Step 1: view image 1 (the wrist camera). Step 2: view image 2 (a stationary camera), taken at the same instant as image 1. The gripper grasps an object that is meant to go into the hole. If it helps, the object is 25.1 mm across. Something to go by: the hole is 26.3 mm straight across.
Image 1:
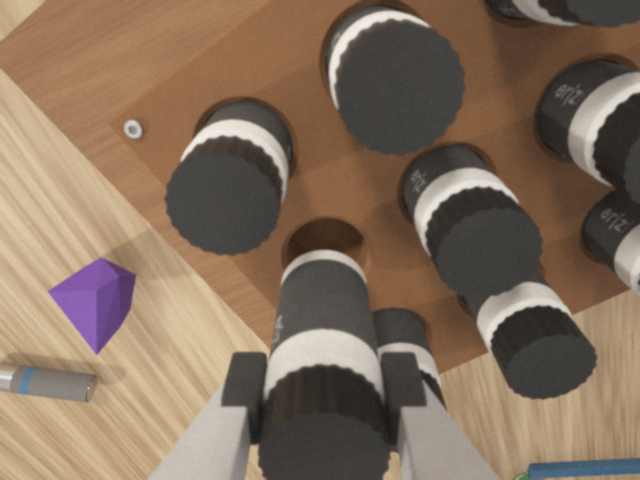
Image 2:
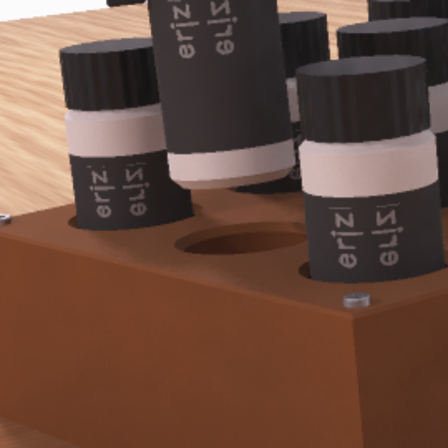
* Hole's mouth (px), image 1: (327, 256)
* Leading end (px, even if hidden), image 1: (323, 284)
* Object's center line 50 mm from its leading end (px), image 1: (323, 417)
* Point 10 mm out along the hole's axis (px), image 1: (328, 274)
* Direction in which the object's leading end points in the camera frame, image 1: [0.00, -0.44, 0.90]
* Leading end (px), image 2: (234, 180)
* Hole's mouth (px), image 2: (246, 237)
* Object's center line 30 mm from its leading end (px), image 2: (215, 27)
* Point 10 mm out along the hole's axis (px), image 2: (241, 188)
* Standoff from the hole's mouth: 12 mm
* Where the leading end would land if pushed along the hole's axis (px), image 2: (240, 240)
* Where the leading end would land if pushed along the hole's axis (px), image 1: (323, 262)
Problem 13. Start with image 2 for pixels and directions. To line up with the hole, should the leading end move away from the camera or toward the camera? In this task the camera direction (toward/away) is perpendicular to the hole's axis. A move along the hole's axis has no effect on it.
Away
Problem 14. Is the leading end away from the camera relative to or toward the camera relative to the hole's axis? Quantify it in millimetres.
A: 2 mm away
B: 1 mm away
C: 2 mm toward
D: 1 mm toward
C
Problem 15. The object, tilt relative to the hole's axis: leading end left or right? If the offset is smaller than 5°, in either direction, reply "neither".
neither
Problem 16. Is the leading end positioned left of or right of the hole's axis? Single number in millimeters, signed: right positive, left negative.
-1
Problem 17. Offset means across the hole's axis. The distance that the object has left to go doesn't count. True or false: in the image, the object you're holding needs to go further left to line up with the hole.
False
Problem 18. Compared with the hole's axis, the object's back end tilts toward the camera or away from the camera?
Away
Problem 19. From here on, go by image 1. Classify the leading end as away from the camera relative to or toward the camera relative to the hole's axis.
Away
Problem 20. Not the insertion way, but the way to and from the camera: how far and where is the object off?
2 mm too far from the camera
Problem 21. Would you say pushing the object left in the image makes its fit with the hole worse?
Yes
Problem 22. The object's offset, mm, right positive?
-1 mm
